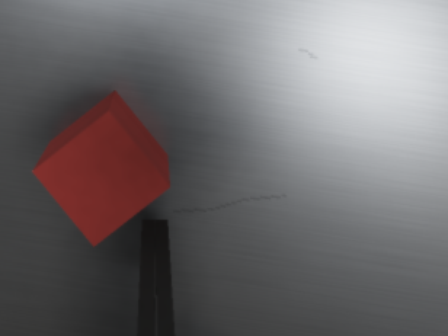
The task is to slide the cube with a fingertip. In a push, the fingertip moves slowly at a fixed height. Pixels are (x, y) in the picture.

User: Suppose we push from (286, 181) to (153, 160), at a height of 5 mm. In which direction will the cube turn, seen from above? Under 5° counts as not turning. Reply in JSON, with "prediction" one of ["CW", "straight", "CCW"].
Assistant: {"prediction": "straight"}
